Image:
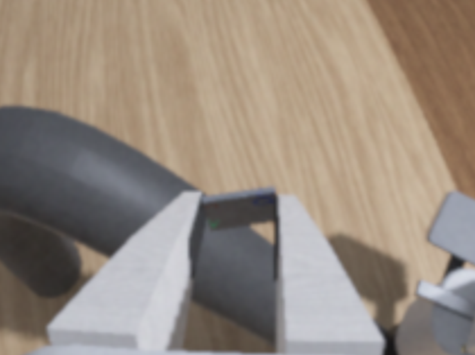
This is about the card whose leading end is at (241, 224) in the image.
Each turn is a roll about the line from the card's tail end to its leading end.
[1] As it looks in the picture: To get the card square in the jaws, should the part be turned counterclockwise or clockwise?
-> Clockwise
